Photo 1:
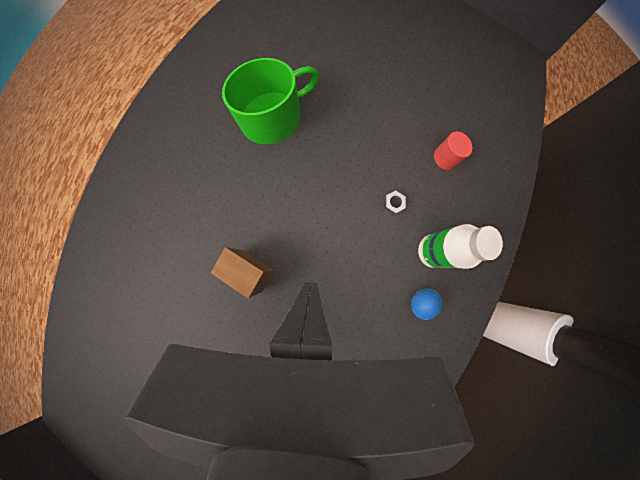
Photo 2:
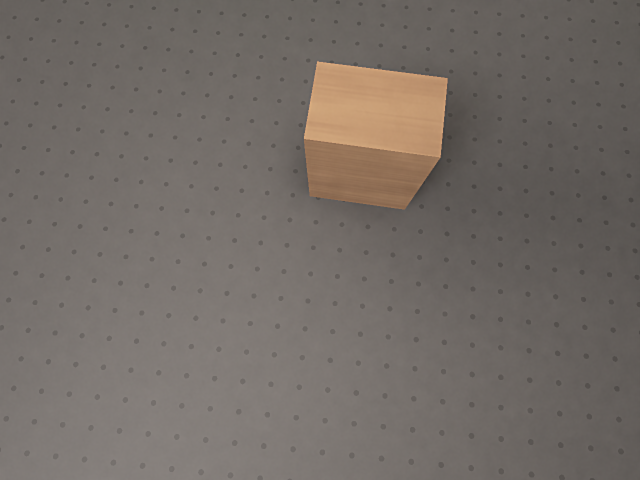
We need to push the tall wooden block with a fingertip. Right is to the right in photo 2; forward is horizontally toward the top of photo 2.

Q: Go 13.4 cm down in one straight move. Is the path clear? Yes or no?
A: Yes
